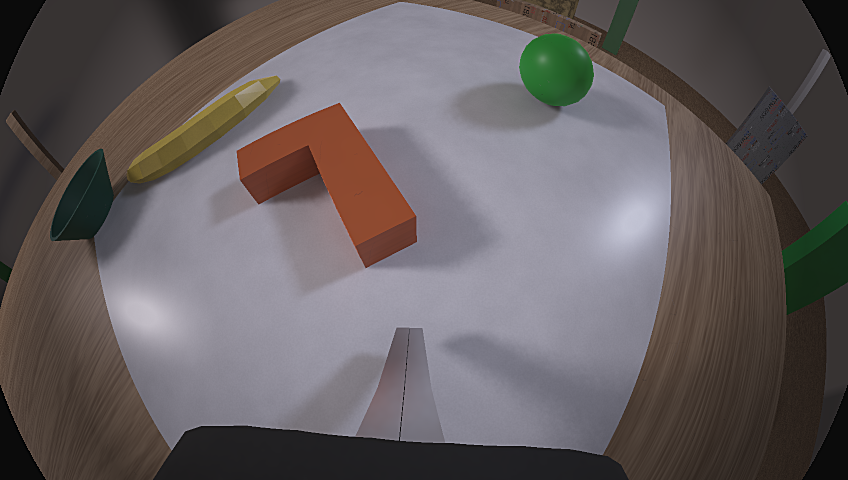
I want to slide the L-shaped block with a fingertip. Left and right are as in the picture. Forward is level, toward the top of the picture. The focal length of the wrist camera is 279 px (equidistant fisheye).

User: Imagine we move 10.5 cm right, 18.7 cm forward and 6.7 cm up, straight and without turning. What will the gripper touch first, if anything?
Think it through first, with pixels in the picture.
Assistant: Path of the gripper's tip: (409, 334) to (569, 6)
Height above the table: 1.2 cm to 7.9 cm
Nothing is in the way.
Answer: Nothing

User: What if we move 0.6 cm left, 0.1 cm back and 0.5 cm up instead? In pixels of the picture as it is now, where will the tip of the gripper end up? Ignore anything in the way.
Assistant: (392, 335)

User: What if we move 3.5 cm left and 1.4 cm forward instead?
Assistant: (322, 294)

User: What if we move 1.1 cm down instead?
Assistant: (410, 337)
